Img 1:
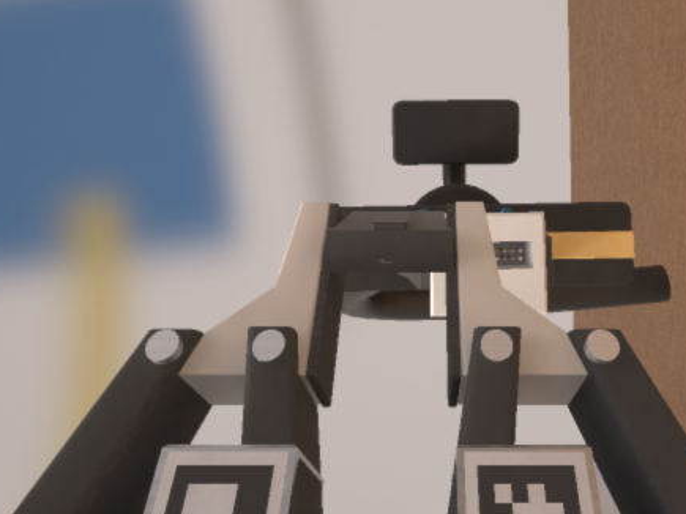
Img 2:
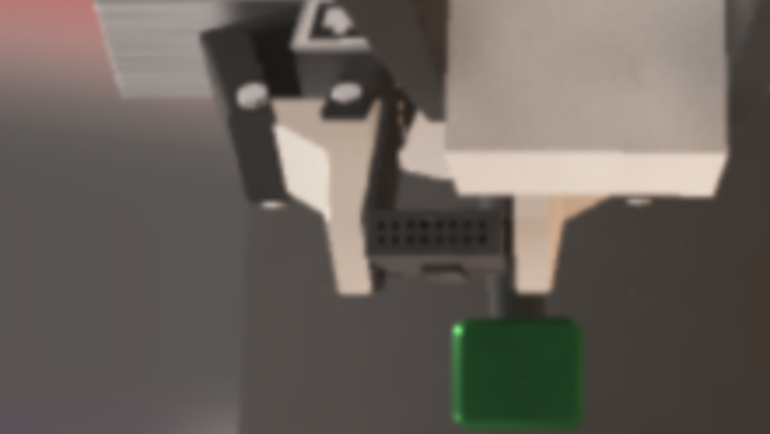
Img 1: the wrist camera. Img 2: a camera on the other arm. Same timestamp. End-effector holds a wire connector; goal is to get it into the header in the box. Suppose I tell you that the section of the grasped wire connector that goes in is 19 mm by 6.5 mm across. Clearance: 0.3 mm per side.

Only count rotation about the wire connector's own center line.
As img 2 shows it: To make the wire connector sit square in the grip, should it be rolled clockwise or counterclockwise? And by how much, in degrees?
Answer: 0°
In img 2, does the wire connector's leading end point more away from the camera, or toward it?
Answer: Toward
